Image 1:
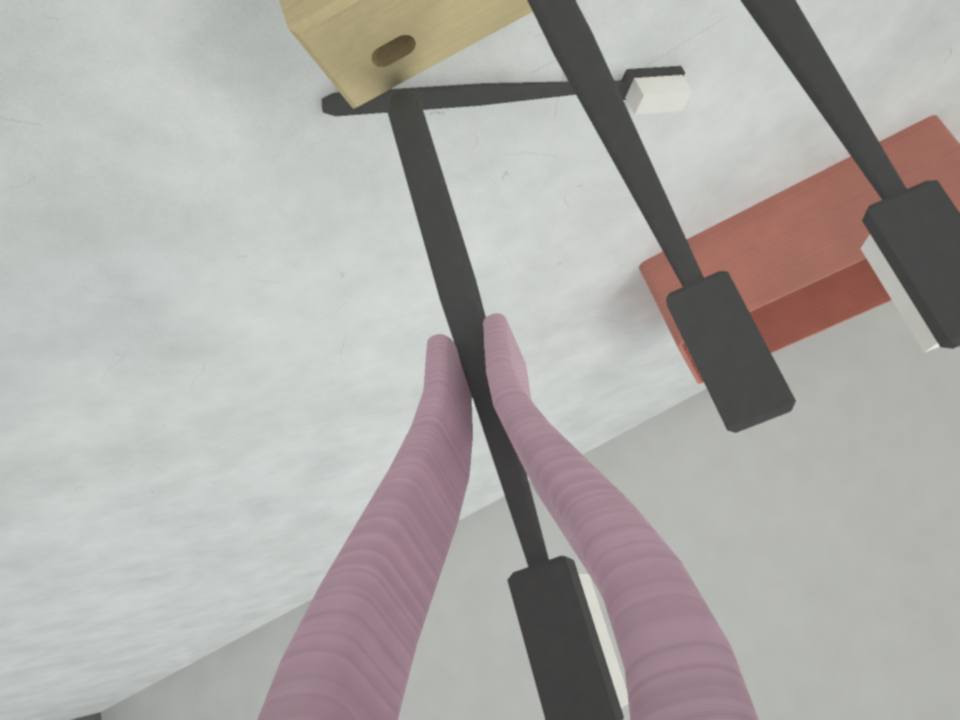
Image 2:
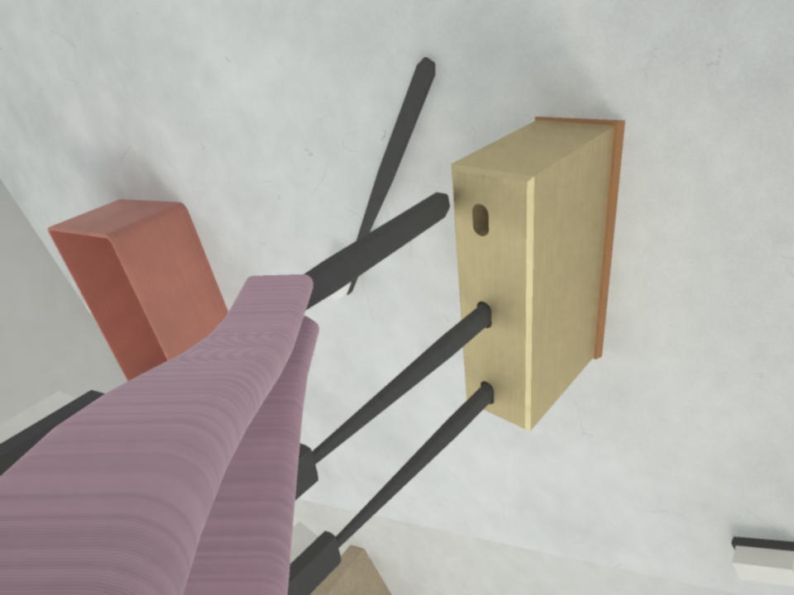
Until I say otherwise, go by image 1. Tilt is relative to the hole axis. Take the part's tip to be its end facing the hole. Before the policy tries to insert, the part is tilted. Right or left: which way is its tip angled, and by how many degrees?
Right, 3.2 degrees
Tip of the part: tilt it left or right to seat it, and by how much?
Left by 3.2°
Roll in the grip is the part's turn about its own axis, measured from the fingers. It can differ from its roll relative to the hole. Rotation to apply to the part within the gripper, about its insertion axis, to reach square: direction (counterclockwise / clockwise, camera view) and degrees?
clockwise, 9.9°
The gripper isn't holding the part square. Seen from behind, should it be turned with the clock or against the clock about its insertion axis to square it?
It should be turned with the clock.
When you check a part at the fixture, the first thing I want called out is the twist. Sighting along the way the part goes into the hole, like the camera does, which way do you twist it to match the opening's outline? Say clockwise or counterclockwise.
clockwise
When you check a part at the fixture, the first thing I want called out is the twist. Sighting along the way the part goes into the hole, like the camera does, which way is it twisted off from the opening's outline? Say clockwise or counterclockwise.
counterclockwise
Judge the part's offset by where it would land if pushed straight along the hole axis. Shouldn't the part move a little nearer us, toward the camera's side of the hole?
Yes
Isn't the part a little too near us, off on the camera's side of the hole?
No
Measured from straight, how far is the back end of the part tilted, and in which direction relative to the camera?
6.3°, toward the camera
